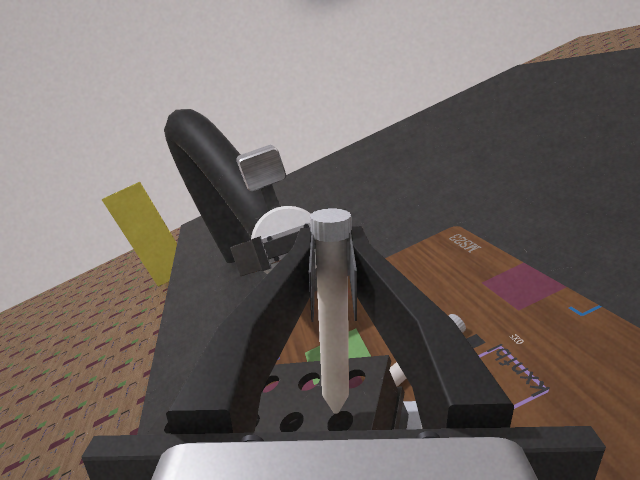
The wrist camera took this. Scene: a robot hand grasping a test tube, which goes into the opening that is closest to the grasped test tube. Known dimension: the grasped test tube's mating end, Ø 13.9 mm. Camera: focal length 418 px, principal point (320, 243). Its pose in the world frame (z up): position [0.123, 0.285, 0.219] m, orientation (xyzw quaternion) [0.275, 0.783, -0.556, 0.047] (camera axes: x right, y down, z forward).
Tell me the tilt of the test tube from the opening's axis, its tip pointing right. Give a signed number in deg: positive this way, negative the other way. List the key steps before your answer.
Tip at (336, 410)
50 mm back along its center line: (333, 332)
If it were straight, that would be at (298, 338)
The difference has a component of 34.2 px right
At about 2.1 px/mm, that's 34.2 / 2.1 = 16.3 mm
Its back end leans asin(16.3 / 50) = 19° that way, so its tip points left
=> -19

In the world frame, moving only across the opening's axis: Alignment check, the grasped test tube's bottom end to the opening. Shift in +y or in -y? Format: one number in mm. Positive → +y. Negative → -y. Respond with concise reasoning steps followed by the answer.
Move right ≈ -0.9 mm, along [-1.00, 0.09, 0.00]
Move away from the camera ≈ 0.3 mm, along [-0.09, -1.00, 0.00]
y: -0.9 × 0.09 + 0.3 × -1.0 = -0.4 mm
=> -0.4

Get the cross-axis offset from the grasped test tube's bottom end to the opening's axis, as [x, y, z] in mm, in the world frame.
[0.8, -0.4, 0.0]

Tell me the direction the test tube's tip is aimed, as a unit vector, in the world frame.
[0.31, -0.14, -0.94]

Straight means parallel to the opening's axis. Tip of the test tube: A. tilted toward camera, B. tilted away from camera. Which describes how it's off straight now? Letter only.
B

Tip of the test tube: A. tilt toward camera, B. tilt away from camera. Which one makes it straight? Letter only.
A
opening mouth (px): (340, 422)
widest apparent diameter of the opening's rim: 28 px
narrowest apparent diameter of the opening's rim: 21 px
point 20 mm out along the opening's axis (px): (326, 395)
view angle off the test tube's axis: 44°
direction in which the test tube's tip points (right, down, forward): [0.04, 0.91, 0.41]
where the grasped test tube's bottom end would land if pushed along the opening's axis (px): (341, 421)
